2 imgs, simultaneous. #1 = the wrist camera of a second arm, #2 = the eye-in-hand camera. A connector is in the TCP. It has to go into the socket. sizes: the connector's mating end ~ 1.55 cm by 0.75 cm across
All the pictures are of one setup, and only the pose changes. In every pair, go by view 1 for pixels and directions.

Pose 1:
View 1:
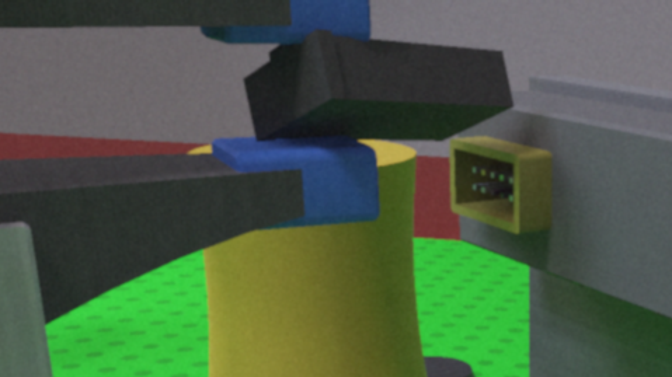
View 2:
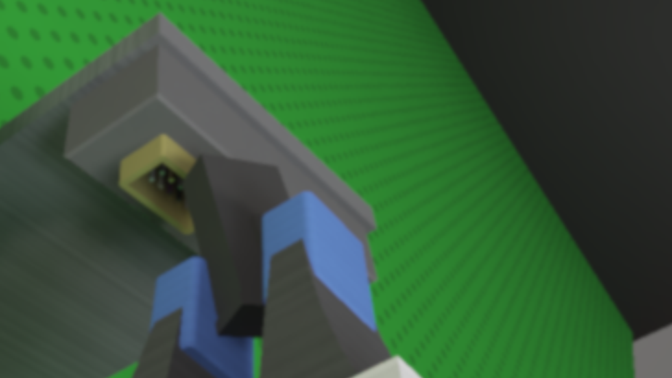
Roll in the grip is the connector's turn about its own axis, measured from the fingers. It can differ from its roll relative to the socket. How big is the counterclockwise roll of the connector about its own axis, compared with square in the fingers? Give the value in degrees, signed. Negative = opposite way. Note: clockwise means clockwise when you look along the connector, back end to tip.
23.0
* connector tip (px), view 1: (473, 97)
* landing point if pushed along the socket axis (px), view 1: (484, 97)

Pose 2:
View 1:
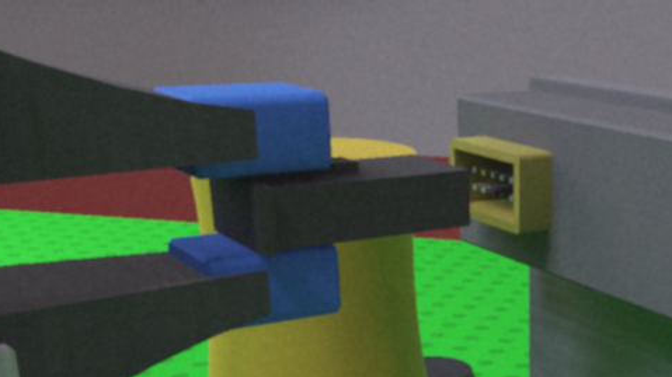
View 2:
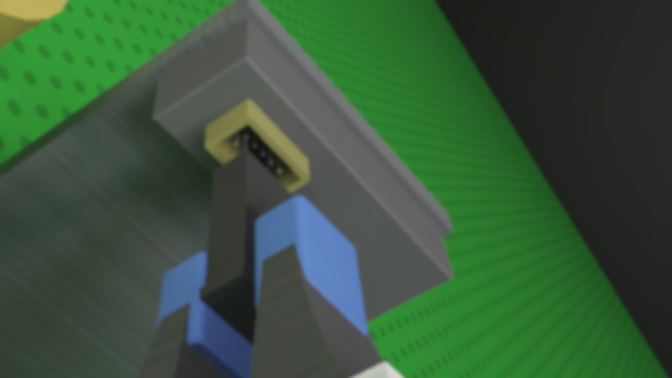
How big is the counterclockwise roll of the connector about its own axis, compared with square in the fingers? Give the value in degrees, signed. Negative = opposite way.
0.0
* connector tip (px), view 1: (442, 188)
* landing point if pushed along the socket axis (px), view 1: (483, 184)

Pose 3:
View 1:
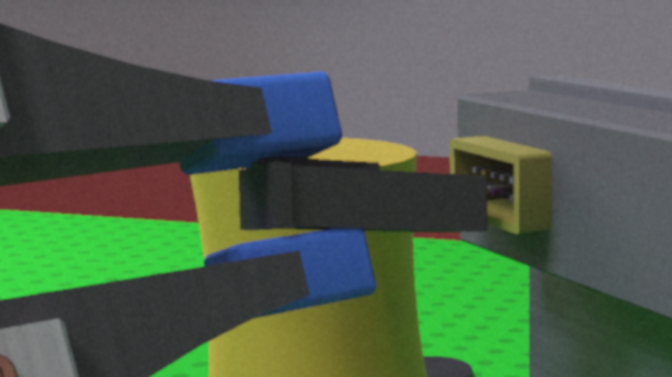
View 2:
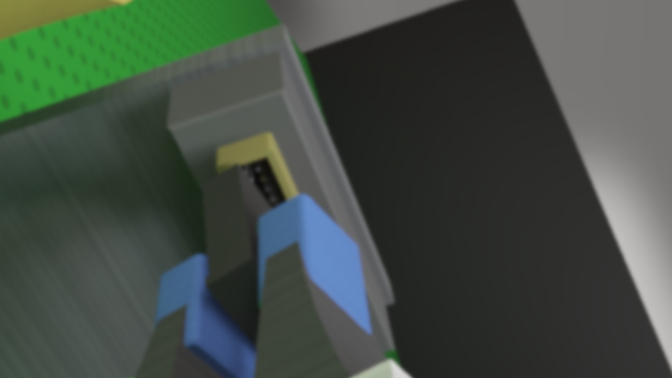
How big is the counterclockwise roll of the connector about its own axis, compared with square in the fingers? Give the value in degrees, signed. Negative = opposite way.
-5.5
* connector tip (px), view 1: (464, 205)
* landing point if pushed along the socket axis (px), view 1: (478, 204)

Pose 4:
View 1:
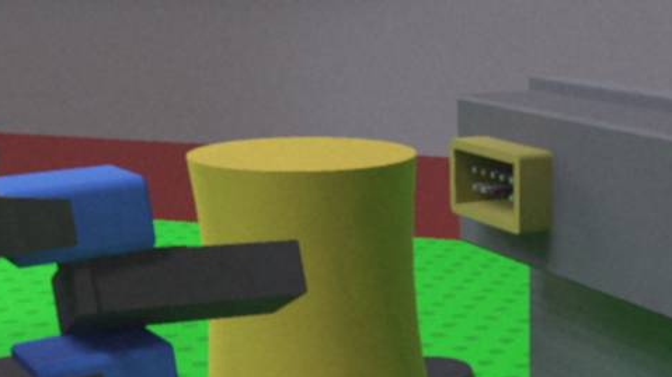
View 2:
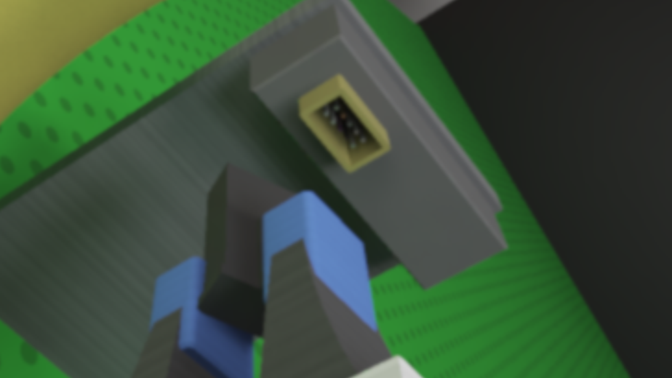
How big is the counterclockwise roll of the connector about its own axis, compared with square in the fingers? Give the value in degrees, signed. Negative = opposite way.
22.8
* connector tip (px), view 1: (286, 277)
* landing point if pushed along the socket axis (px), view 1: (438, 257)

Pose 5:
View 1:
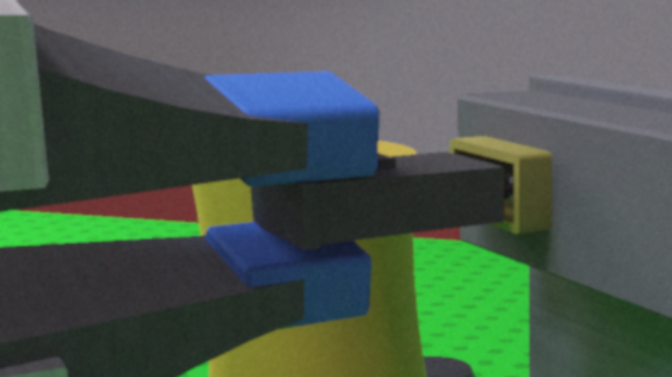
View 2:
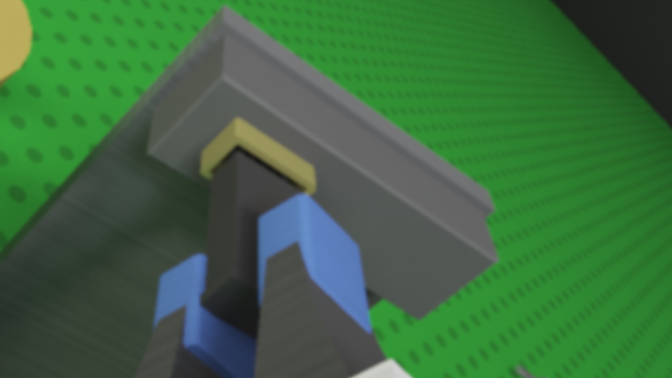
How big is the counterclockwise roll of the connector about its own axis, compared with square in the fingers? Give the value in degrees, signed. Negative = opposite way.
12.5
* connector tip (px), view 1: (476, 185)
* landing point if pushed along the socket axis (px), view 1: (483, 184)
